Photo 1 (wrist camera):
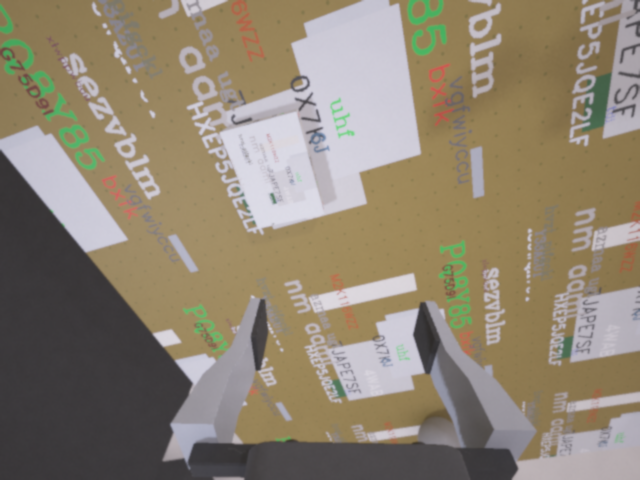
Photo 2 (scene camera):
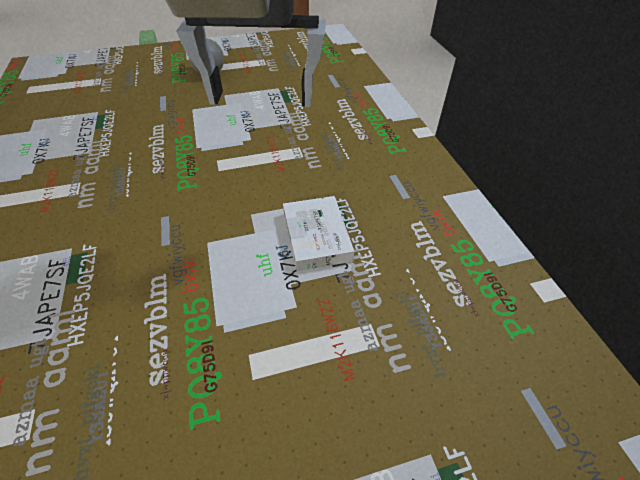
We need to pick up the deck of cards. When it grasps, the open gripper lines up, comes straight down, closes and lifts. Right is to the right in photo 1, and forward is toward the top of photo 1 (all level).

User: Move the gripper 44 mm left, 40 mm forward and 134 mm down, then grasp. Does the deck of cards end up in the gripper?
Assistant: No.

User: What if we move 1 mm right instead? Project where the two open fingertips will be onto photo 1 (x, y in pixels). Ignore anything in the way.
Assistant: (269, 315) and (417, 318)

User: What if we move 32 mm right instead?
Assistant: (335, 316) and (484, 318)

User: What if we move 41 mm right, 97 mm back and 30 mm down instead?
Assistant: (343, 387) and (441, 389)
